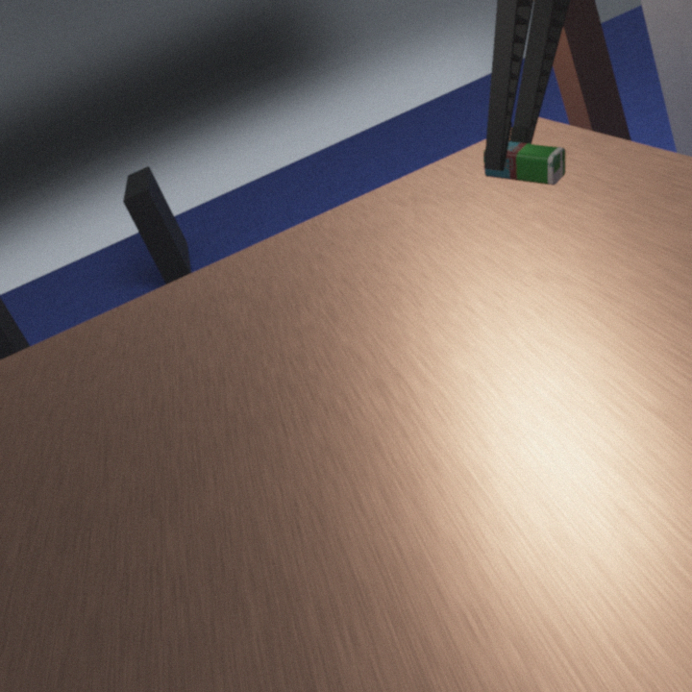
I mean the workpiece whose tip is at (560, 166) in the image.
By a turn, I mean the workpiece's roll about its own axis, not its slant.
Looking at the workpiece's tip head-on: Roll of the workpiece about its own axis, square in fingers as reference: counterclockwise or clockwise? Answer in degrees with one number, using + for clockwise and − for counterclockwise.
-30

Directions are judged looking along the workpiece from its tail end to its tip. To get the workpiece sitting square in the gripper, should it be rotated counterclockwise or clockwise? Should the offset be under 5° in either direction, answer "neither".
Counterclockwise
